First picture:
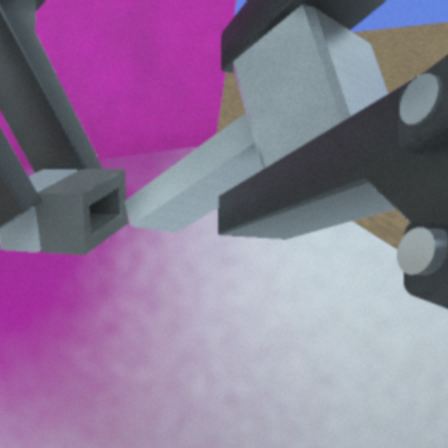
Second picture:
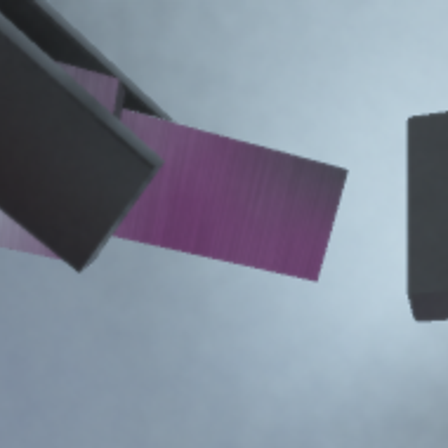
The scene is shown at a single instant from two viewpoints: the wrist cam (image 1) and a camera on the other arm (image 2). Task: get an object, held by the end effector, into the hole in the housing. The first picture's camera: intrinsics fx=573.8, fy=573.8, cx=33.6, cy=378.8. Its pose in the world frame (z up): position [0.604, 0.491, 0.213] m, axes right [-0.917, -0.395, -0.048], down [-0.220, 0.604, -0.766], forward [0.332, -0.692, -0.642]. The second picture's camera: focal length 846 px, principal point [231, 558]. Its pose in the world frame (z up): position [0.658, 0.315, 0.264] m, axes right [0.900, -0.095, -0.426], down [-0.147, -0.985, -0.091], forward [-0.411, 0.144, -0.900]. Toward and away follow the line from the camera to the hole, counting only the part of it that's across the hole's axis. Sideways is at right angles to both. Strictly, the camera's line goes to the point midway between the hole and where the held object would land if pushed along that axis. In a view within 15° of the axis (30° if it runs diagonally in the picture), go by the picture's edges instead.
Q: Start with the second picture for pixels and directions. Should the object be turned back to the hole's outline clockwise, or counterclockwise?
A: counterclockwise

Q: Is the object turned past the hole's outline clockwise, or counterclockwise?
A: clockwise

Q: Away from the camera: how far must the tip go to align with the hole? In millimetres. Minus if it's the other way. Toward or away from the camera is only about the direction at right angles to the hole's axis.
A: -1.4

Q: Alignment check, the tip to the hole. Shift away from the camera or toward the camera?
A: Toward

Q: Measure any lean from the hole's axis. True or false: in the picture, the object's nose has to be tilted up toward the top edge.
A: True

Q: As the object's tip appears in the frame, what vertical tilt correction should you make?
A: Tip tilted up

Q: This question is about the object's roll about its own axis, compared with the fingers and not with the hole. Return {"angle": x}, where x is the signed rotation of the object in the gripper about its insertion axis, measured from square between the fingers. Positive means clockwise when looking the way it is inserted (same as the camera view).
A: {"angle": -3.9}

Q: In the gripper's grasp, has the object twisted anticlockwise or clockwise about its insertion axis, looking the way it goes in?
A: Anticlockwise

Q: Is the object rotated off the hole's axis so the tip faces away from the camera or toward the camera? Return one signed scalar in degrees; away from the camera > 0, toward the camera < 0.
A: 29.0

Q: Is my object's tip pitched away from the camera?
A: Yes.

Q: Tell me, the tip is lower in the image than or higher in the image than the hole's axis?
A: Higher

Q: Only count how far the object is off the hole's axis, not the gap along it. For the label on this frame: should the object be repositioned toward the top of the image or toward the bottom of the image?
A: Bottom

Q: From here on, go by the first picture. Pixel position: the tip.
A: [151, 217]

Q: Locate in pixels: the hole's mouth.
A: [106, 210]

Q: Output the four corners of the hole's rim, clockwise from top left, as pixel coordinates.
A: [90, 206], [120, 187], [121, 214], [92, 234]

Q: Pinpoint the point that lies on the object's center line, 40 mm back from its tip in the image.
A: [335, 95]

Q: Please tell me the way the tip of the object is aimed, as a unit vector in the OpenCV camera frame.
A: [-0.57, 0.26, 0.78]

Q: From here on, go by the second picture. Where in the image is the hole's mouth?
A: [410, 225]

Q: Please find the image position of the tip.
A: [326, 224]

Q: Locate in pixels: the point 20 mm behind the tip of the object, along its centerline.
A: [184, 189]

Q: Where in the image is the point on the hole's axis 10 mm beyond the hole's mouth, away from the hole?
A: [334, 233]

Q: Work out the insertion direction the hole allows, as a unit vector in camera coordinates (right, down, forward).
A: [0.96, 0.00, -0.28]

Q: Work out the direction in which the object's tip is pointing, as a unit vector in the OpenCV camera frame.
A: [0.95, 0.11, 0.29]

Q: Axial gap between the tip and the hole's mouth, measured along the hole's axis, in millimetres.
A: 11.2 mm

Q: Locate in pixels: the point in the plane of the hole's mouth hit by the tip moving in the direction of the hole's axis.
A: [410, 215]

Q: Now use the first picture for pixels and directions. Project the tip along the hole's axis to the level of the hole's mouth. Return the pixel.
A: [103, 216]

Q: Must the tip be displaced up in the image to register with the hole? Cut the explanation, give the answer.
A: Yes

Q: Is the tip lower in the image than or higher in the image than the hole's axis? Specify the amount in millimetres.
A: Lower, 1.3 mm

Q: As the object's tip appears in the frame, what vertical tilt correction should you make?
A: Tip tilted up

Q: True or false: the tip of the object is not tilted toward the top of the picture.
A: True
